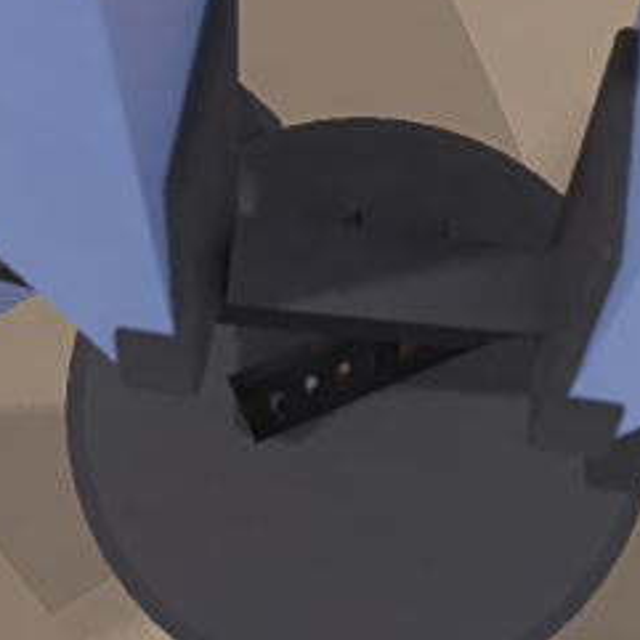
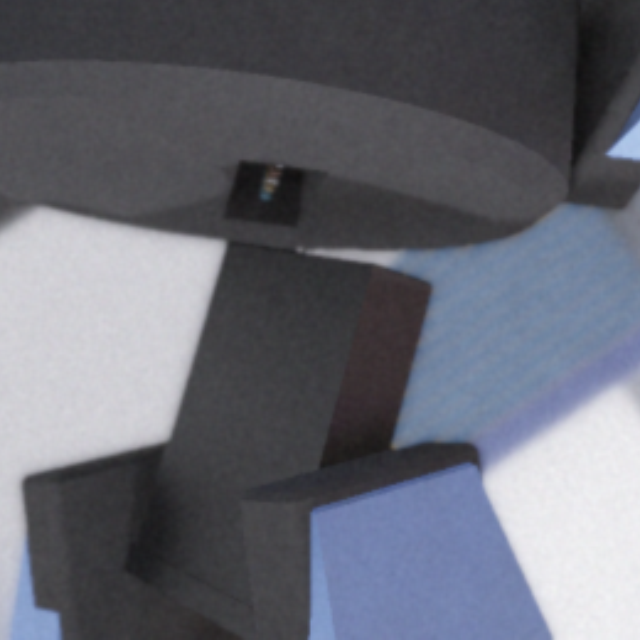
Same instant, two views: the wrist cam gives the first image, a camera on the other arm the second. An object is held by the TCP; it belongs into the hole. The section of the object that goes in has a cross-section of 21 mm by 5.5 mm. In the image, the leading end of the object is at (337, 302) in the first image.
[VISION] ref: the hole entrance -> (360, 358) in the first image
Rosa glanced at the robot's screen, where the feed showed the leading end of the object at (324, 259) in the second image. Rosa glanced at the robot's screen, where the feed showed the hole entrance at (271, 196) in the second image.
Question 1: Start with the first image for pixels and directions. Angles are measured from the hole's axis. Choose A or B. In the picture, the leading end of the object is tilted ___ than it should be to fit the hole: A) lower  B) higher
B
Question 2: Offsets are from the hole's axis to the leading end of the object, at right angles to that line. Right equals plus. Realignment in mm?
2.0 mm
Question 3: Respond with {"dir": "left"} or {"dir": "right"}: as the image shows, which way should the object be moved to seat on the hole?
{"dir": "right"}
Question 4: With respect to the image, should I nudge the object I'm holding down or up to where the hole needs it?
down
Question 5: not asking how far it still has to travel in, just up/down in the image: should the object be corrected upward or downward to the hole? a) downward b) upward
a
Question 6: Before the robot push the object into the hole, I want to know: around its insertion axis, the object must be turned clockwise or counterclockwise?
Counterclockwise
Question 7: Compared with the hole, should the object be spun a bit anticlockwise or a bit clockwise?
anticlockwise
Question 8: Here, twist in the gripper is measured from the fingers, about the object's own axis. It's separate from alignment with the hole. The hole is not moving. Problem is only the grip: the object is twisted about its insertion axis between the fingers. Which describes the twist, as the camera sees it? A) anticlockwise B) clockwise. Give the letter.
A
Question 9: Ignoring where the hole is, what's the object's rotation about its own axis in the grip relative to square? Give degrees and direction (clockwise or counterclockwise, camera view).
4° counterclockwise
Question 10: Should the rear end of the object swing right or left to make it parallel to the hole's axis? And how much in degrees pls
9° left
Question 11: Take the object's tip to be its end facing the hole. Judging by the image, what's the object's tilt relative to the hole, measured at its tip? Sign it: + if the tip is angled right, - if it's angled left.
-9°
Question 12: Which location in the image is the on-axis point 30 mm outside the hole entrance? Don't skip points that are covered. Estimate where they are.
(366, 297)
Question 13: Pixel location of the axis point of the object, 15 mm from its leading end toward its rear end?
(369, 288)
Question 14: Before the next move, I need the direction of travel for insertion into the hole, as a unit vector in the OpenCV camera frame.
[-0.07, 0.17, 0.98]
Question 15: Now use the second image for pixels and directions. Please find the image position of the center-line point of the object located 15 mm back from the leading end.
(268, 458)
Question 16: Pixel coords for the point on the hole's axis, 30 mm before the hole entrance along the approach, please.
(219, 616)
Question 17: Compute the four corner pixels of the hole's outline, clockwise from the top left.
(239, 159), (329, 171), (297, 228), (222, 218)
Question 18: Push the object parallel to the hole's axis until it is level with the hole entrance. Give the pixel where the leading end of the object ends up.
(330, 204)
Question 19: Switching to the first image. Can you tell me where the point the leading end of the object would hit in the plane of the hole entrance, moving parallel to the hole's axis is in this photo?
(337, 311)
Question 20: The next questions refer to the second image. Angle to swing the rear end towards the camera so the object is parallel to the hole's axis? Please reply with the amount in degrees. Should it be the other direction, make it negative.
5
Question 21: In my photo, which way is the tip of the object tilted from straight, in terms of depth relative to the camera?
Toward the camera
